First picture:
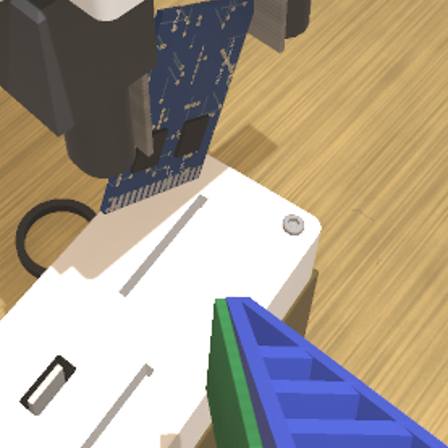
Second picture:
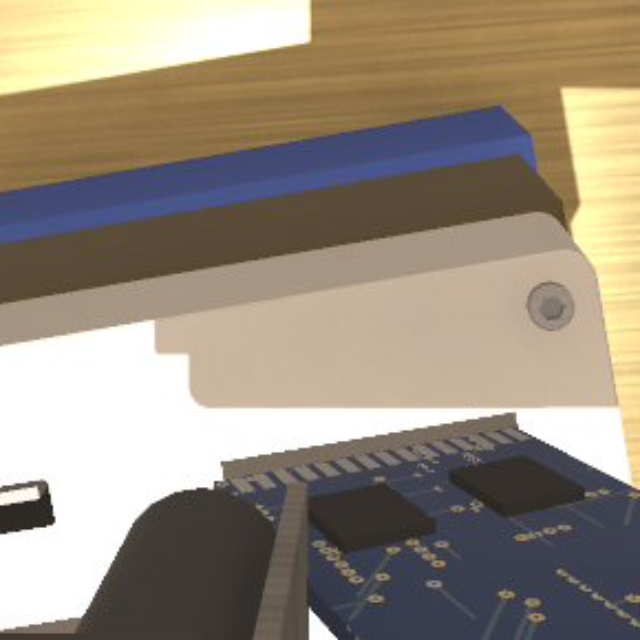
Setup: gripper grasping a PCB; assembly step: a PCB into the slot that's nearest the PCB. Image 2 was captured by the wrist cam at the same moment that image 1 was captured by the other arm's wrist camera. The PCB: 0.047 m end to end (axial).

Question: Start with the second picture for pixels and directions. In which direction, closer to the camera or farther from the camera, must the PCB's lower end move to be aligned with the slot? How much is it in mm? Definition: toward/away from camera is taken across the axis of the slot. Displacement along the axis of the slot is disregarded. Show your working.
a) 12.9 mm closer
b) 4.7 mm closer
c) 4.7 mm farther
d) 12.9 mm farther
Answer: The second picture: tip at (373, 460), slot at (369, 447)
The first picture: tip at (151, 194), slot at (165, 243)
Let g be the gap along the axis, d the offset away from the second picture's camera, and s the offset to the right in the second picture
s ≈ 0.3 mm
In the second picture it looks 1.1 mm out along the axis: 0.38 g + 0.92 d = 1.1
In the first picture it looks 10.5 mm out along the axis: 0.52 g - 0.62 d + 0.58 s = 10.5
Solving: g = 14.3 mm, d = -4.7 mm
Answer: c
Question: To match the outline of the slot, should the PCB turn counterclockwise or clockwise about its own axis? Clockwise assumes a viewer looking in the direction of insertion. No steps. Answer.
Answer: Counterclockwise
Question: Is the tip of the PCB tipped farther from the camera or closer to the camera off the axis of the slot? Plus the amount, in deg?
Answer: 5° farther
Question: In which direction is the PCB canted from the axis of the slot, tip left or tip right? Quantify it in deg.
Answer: 26° left
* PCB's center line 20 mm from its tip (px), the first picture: (175, 117)
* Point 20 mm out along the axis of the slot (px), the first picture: (164, 193)
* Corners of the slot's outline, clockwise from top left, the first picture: (200, 193), (208, 199), (126, 298), (118, 292)
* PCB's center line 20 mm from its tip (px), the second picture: (484, 539)
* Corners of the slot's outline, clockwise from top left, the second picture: (220, 461), (515, 411), (519, 433), (224, 483)
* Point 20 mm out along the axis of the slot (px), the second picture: (367, 539)
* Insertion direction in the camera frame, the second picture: [0.00, -0.04, 1.00]
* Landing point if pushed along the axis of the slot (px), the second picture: (373, 404)
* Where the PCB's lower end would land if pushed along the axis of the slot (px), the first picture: (152, 229)
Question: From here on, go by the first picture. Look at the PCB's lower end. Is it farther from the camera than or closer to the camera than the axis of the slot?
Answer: Farther
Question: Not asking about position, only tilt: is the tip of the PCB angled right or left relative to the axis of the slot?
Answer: Left
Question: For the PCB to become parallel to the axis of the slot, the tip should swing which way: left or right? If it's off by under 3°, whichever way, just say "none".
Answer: Right
